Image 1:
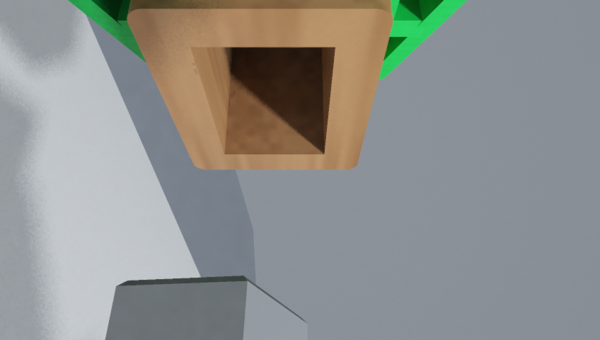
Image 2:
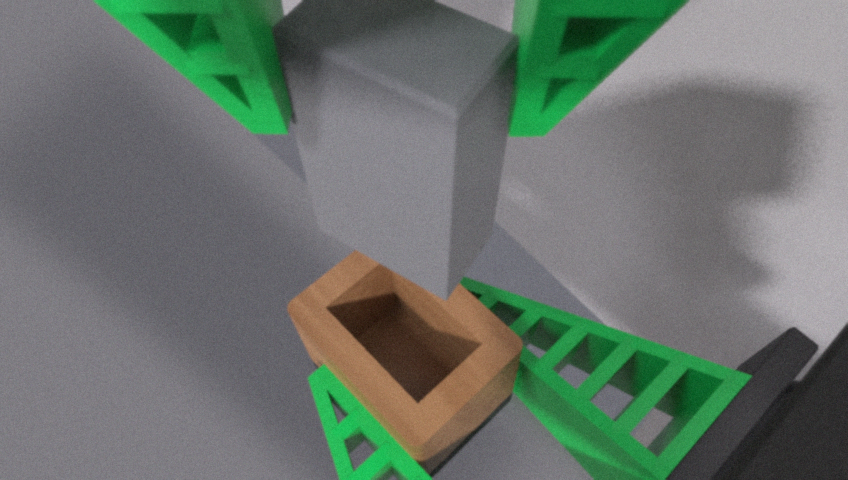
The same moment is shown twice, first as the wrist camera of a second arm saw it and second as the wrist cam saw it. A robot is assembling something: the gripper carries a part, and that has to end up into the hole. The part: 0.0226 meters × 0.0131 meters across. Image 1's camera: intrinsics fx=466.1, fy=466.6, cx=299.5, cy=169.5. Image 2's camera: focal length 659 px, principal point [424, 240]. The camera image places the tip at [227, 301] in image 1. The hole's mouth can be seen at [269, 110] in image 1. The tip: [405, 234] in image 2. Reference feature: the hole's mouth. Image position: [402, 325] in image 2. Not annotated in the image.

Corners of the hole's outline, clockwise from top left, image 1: [190, 46], [335, 46], [324, 154], [224, 154]
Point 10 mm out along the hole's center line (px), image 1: [267, 179]
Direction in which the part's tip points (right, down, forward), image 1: [0.02, -0.89, 0.46]
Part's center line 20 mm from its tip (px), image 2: [401, 150]
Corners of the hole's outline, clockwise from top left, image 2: [325, 307], [388, 256], [482, 343], [417, 403]
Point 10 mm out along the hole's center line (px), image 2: [398, 300]
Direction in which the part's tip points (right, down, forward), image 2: [0.00, 0.53, 0.85]
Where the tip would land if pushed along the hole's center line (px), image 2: [414, 306]
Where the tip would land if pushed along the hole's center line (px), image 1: [239, 115]

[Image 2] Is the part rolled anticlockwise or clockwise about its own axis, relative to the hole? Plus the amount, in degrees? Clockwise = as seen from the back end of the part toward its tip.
Anticlockwise, 14.3°

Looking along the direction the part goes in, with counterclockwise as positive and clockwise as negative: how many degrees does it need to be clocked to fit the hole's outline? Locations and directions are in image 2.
-14.3°

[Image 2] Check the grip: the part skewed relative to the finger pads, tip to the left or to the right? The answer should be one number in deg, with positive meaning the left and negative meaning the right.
0.0

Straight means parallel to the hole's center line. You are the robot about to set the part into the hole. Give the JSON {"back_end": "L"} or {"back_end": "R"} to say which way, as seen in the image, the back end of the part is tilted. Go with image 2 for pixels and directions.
{"back_end": "R"}

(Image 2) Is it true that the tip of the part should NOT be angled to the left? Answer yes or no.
yes

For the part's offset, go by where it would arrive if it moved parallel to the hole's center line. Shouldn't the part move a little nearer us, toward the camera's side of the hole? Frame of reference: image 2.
Yes

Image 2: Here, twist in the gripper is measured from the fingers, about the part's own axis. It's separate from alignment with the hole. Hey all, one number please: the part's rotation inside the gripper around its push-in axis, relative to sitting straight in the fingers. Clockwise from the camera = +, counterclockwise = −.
31.6°

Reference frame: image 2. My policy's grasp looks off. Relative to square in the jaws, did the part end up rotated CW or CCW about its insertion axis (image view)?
CW
